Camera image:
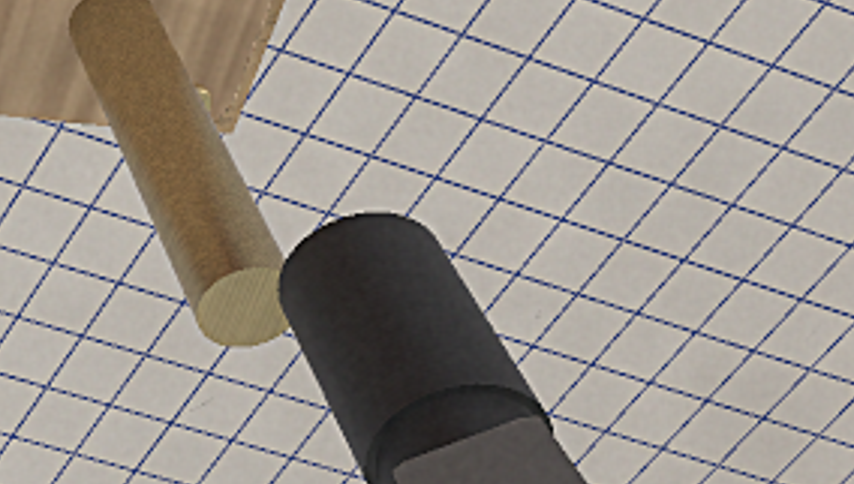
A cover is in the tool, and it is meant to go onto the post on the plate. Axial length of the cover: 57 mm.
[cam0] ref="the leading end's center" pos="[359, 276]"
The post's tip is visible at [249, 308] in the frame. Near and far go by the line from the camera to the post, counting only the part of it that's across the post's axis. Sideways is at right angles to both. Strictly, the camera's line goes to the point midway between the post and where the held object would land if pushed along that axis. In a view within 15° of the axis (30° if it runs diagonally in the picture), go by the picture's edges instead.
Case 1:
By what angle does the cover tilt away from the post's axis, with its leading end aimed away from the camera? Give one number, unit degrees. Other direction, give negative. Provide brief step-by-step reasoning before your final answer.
If it were straight, the cover would be seen about 46° from end-on
It's seen about 43° from end-on
Its back end leans 46 - 43 = 3° toward the camera, so its leading end points away from the camera
Final answer: 3
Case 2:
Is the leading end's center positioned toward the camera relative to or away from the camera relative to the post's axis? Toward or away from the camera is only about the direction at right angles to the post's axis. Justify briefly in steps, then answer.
Leading end at [359, 276], post at [249, 308]
Gap along the axis ≈ 5.4 mm
Pushed straight on, it lands at [337, 236]
Its miss has a component of 31.1 px toward the camera
Scale that way ≈ 8.03 px/mm
Offset = 31.1 / 8.03 = 3.9 mm
Final answer: Toward
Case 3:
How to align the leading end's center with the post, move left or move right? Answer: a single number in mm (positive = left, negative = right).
9.9
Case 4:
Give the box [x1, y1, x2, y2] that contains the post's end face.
[196, 267, 302, 347]
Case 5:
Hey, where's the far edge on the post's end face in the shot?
[267, 341]
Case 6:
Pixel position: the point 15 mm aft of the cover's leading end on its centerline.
[424, 393]
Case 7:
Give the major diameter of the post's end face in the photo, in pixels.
109 px
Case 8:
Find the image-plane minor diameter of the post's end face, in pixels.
76 px
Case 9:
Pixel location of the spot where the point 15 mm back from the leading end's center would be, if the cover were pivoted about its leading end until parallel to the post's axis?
[429, 398]
